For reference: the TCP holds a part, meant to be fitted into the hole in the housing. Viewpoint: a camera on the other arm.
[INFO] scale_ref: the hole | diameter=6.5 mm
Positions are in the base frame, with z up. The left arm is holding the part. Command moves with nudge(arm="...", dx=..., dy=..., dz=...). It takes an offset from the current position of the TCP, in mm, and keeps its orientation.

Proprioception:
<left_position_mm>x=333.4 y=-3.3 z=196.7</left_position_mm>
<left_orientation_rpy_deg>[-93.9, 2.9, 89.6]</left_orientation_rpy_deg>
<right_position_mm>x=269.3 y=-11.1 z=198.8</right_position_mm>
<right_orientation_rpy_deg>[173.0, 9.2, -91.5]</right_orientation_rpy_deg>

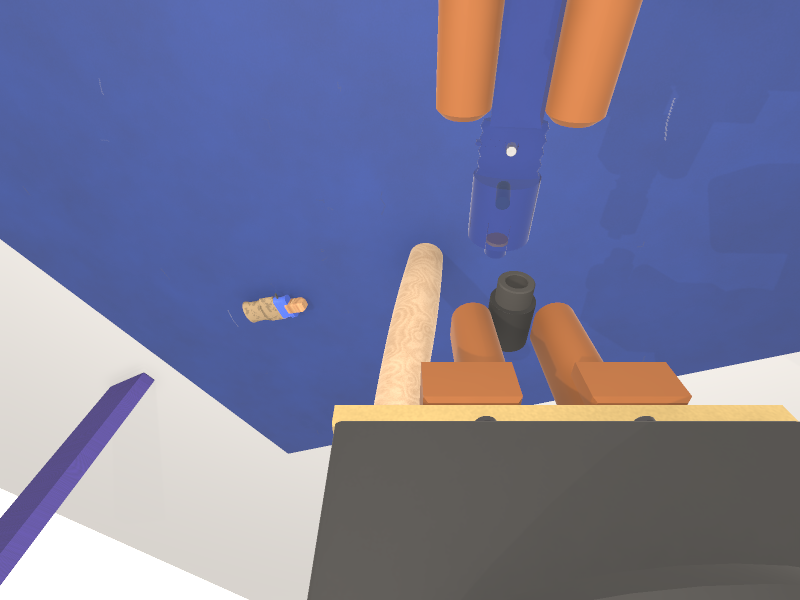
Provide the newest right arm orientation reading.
[173.0, 9.2, -91.5]
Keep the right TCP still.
nudge(arm="right", dx=0.0, dy=0.0, dz=0.0)
